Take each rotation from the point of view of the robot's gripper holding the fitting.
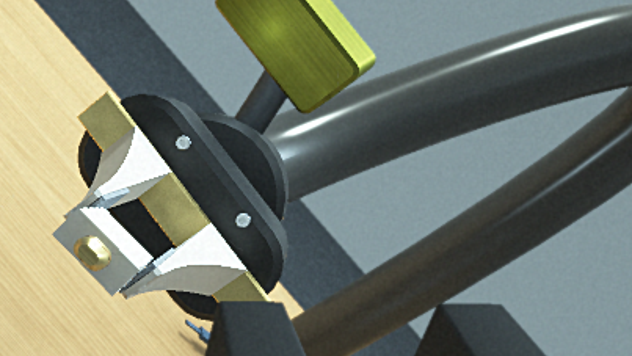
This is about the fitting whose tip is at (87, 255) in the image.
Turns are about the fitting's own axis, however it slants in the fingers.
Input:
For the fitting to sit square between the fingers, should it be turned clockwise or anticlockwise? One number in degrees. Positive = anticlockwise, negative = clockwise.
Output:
+7
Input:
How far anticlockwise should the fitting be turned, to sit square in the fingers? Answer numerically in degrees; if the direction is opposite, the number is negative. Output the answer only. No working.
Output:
+7
